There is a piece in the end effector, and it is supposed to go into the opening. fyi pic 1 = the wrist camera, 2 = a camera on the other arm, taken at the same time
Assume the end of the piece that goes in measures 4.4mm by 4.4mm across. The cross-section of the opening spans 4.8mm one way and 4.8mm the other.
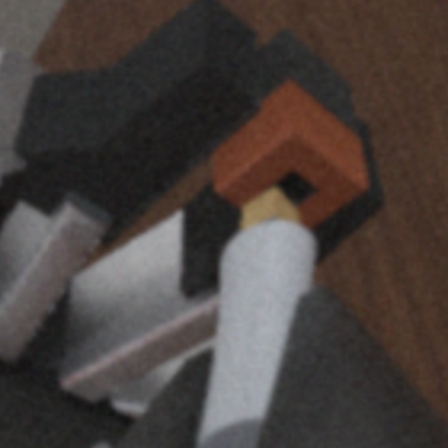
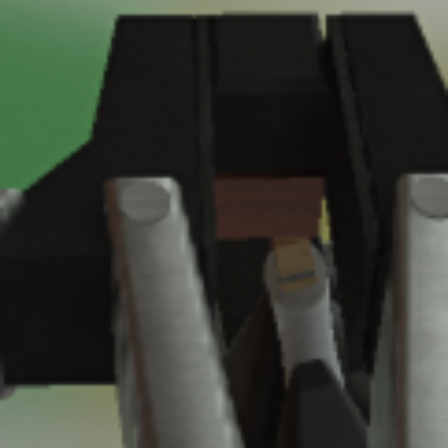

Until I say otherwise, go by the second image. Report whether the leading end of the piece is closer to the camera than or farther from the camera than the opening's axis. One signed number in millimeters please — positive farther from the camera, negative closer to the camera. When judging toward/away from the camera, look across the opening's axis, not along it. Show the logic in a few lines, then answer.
The second image: leading end at x=288, y=230, opening at x=258, y=196
The first image: leading end at x=271, y=208, opening at x=291, y=190
Let g be the gap along the axis, d the offset away from the second image's camera, and s the offset to the right in the second image
s ≈ 4.0 mm
In the second image it looks 3.8 mm out along the axis: 0.67 g - 0.74 d + 0.01 s = 3.8
In the first image it looks -2.4 mm across the axis (right is positive): 0.67 d - 0.74 s = -2.4
Solving: g = 6.5 mm, d = 0.8 mm
So: 0.8
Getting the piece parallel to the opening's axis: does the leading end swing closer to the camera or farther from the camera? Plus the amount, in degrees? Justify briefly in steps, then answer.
Leading end at x=288, y=230
20 mm back along its center line: x=304, y=324
If it were straight, that would be at x=281, y=332
The difference has a component of 8.8 px farther from the camera
At about 6.44 px/mm, that's 8.8 / 6.44 = 1.4 mm
Its rear end leans asin(1.4 / 20) = 4° that way, so its leading end points closer to the camera
So: 4 degrees farther
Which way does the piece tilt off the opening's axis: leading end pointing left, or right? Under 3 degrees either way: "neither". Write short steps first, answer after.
Leading end at x=288, y=230
20 mm back along its center line: x=304, y=324
If it were straight, that would be at x=281, y=332
The difference has a component of 22.8 px right
At about 7.49 px/mm, that's 22.8 / 7.49 = 3.0 mm
Its rear end leans asin(3.0 / 20) = 9° that way, so its leading end points left
So: left
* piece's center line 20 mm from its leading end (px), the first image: x=262, y=327
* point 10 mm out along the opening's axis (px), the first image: x=296, y=249
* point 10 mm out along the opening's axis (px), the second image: x=255, y=251
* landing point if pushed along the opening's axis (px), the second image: x=291, y=193
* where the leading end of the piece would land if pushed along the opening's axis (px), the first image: x=269, y=171
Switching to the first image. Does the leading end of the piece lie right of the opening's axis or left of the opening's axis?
left
